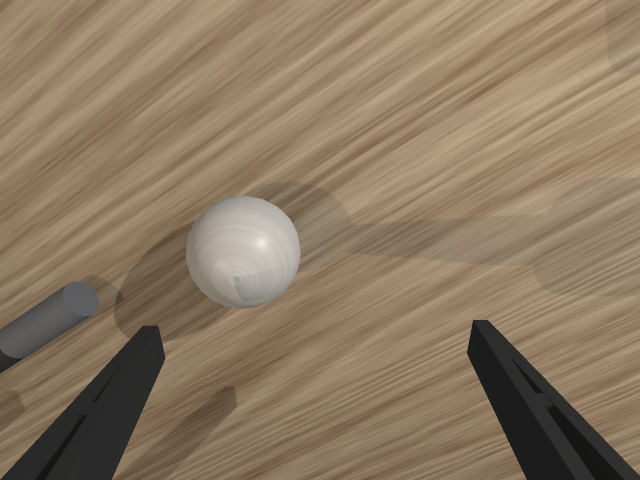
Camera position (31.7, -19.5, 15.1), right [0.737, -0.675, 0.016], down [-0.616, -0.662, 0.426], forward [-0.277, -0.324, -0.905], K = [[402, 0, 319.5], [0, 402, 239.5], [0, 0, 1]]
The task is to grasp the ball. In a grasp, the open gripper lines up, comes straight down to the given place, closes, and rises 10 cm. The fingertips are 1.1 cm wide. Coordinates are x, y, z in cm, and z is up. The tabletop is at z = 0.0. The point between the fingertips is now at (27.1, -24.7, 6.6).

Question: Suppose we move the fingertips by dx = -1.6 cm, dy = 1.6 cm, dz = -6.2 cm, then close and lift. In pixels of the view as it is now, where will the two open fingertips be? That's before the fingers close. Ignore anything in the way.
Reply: (157, 238) and (360, 236)

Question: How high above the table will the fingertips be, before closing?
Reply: 0.3 cm

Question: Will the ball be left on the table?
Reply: No.
